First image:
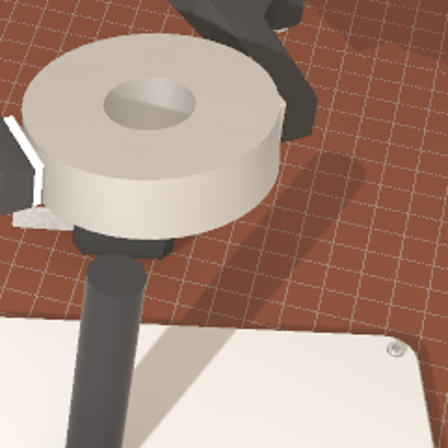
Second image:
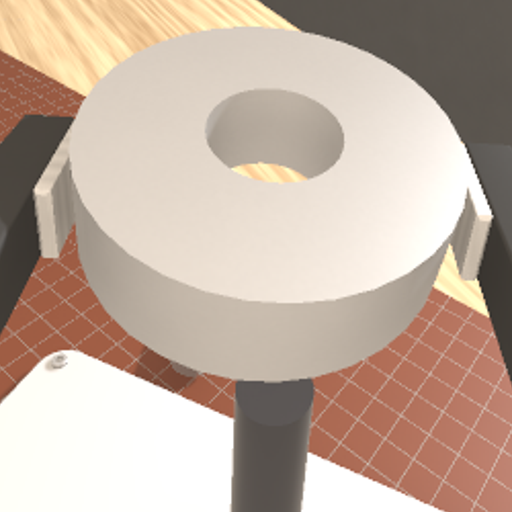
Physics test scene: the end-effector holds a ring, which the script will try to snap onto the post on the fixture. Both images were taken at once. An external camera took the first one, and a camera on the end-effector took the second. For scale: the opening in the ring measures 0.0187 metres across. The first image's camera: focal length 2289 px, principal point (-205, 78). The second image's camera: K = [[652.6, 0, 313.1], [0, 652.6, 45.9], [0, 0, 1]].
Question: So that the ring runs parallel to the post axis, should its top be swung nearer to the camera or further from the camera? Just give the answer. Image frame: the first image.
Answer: Nearer
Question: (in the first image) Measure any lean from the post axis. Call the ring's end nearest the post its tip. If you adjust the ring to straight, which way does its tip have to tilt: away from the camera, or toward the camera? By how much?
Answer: Away from the camera, 6.1 degrees
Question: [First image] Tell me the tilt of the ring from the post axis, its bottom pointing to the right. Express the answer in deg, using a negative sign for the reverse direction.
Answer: 7.9
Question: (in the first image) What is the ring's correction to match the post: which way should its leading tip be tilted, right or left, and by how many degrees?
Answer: Left, 7.9 degrees
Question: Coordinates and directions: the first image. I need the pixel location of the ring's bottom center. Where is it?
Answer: (151, 162)
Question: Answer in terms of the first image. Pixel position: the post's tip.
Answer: (116, 275)
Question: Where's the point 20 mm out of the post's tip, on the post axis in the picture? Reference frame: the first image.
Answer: (125, 209)
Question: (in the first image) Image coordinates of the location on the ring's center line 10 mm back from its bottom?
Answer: (150, 123)
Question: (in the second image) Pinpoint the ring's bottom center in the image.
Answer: (264, 208)
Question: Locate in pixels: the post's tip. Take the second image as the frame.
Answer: (274, 388)
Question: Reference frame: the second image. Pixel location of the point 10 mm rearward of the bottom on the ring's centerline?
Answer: (271, 158)
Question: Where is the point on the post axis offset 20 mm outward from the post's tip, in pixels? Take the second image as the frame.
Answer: (281, 297)
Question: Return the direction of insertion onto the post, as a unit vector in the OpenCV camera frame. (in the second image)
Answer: [-0.07, 0.91, 0.41]
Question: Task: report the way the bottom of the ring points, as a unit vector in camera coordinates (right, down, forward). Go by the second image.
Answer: [-0.14, 0.83, 0.55]
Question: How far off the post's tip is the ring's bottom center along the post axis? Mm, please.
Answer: 34.9 mm
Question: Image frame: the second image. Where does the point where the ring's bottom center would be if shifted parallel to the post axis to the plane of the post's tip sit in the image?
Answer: (255, 376)
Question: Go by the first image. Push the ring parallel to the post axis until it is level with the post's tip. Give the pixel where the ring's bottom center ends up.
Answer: (135, 278)
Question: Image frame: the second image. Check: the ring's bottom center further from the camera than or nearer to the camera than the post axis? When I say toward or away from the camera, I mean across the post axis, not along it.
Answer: Further
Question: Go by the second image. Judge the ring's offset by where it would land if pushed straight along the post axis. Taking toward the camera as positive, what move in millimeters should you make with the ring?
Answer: 2.3 mm
